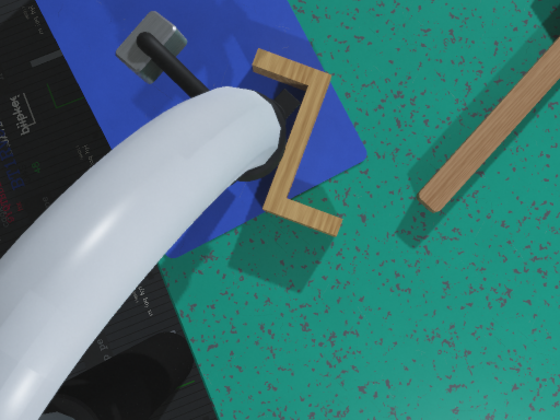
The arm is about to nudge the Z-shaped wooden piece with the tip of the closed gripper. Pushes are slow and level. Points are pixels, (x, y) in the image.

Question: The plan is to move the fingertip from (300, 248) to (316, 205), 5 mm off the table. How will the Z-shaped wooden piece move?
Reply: It slides, and turns counterclockwise by about 10° (seen from above).
